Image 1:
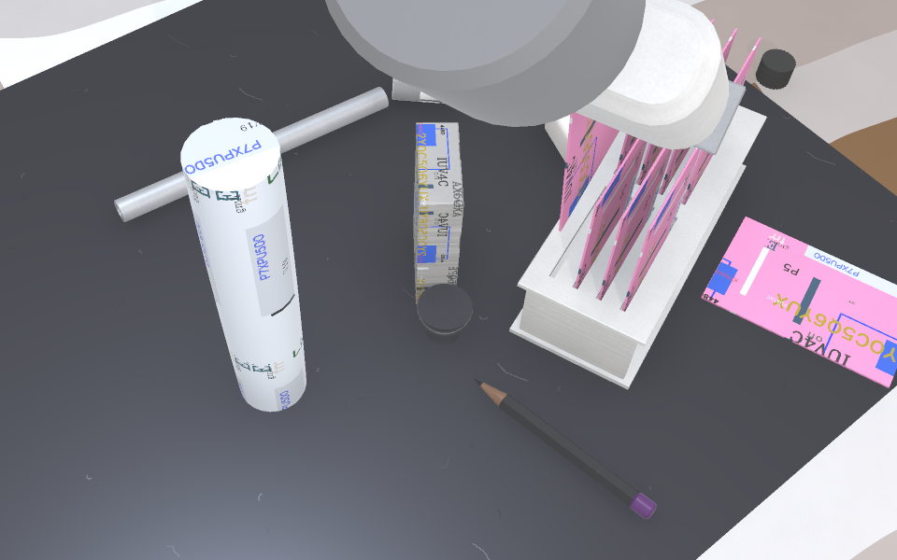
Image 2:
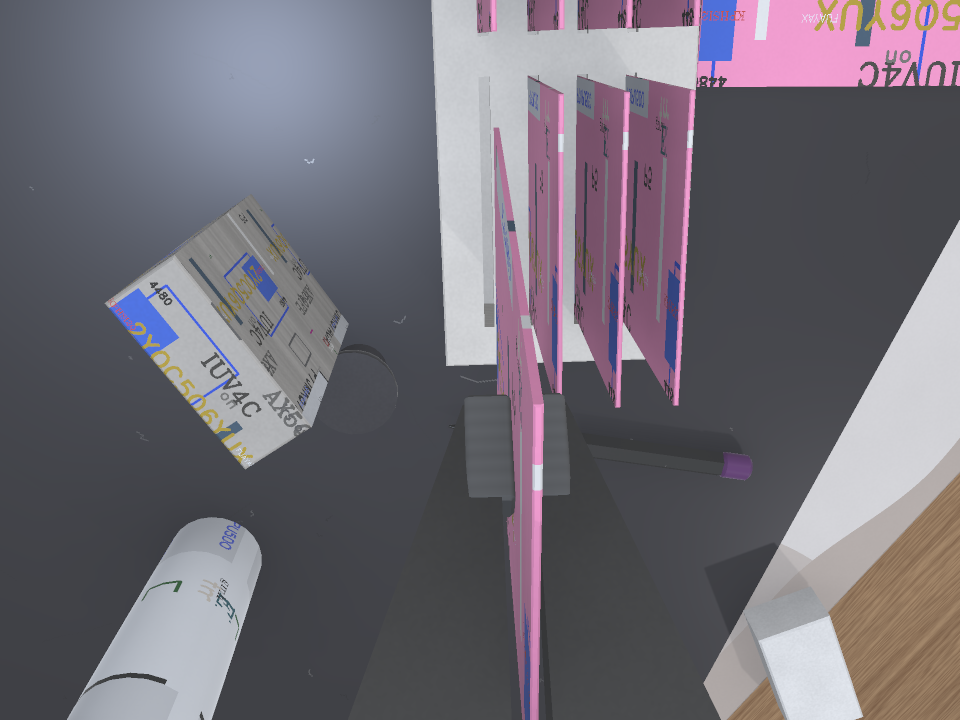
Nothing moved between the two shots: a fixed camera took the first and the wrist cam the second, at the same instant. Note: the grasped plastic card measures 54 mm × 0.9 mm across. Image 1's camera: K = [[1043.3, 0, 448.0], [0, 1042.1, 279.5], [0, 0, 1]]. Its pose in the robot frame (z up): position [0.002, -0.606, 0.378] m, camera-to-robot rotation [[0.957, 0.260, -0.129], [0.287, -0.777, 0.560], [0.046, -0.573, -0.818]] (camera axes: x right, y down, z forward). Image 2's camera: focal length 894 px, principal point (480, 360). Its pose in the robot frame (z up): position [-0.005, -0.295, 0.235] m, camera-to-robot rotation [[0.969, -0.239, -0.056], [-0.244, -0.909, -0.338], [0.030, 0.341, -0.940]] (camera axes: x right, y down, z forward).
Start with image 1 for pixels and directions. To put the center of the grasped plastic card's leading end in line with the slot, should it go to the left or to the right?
right

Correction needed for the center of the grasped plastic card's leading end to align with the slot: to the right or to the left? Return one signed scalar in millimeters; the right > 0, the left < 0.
+0.9

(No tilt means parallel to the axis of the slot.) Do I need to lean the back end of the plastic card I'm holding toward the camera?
No.

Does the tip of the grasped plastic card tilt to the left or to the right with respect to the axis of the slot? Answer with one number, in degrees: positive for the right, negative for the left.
+3

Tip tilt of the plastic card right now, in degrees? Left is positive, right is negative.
-3°

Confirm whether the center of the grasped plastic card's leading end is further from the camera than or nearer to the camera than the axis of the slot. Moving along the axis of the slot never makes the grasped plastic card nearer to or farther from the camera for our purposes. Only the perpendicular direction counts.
nearer

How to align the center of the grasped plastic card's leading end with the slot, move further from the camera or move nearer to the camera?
further
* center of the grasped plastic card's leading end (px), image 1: (591, 177)
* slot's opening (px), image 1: (580, 230)
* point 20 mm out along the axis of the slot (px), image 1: (588, 200)
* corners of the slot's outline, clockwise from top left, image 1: (605, 185), (610, 188), (554, 278), (548, 275)
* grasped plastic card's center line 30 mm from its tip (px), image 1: (597, 132)
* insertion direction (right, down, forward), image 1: [-0.05, 0.57, 0.82]
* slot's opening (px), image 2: (486, 207)
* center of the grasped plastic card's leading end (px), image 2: (498, 274)
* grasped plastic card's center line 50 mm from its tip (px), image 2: (514, 429)
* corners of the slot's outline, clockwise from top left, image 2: (478, 77), (489, 76), (494, 326), (484, 326)
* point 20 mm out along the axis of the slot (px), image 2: (490, 225)
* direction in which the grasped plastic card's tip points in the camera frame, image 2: [-0.03, -0.50, 0.87]
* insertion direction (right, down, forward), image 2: [-0.03, -0.34, 0.94]
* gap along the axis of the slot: 39.5 mm
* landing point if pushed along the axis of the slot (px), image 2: (489, 230)
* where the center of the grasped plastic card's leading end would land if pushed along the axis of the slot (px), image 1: (576, 239)
